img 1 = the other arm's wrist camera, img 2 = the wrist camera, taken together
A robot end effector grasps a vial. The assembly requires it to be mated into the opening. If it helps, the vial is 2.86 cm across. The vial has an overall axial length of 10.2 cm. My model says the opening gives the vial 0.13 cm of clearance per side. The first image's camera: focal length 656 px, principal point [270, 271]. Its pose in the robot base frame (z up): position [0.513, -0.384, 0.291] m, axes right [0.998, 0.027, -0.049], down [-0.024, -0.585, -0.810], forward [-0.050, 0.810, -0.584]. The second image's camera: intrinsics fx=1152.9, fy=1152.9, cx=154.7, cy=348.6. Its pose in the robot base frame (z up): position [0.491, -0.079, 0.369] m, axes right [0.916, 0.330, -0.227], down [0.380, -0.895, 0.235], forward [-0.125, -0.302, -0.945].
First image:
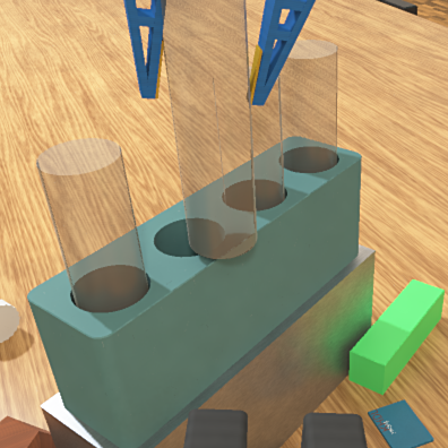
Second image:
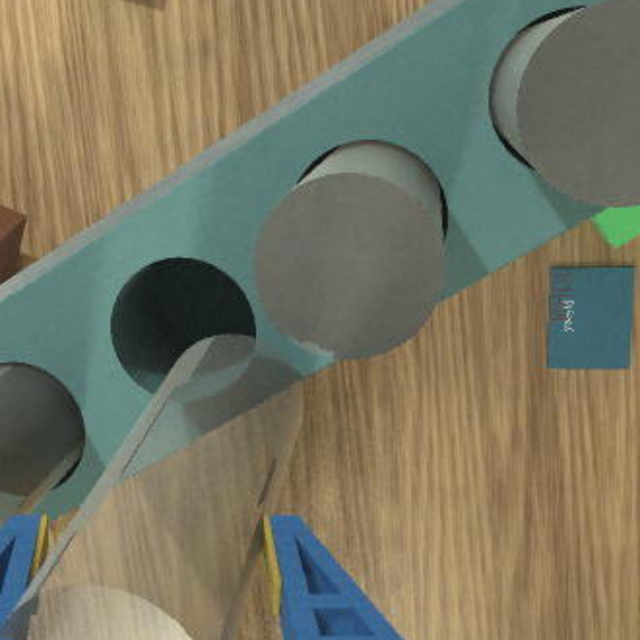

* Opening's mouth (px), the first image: [189, 236]
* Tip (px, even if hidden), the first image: [223, 239]
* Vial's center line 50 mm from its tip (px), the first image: [213, 131]
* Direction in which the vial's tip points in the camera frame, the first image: [0.03, 0.77, 0.64]
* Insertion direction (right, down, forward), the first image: [0.05, 0.81, 0.58]
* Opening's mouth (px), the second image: [182, 330]
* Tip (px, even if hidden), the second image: [235, 398]
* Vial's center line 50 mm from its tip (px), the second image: [185, 503]
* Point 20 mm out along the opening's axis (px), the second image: [160, 353]
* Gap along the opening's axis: 3.3 mm
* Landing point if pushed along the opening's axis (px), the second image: [237, 394]
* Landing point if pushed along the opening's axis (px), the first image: [223, 246]
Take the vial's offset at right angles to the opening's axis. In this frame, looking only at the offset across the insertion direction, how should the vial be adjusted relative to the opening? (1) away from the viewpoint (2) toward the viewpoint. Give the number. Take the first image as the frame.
1
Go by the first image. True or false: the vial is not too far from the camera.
True
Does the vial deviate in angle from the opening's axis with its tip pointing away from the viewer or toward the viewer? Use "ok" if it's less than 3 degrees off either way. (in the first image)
Away
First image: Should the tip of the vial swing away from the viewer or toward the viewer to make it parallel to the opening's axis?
Toward
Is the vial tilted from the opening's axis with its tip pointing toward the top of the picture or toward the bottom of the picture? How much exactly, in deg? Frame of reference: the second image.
Up, 4 degrees
